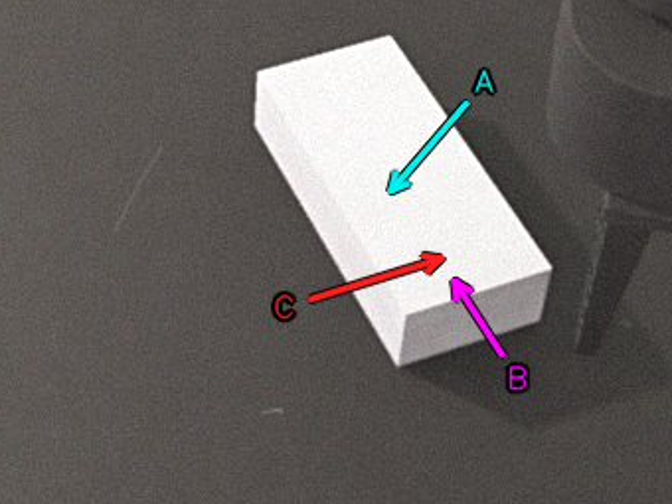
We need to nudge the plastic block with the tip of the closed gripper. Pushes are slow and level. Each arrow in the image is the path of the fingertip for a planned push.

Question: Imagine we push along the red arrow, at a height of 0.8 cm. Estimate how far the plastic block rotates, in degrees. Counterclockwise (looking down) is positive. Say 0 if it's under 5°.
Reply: 29
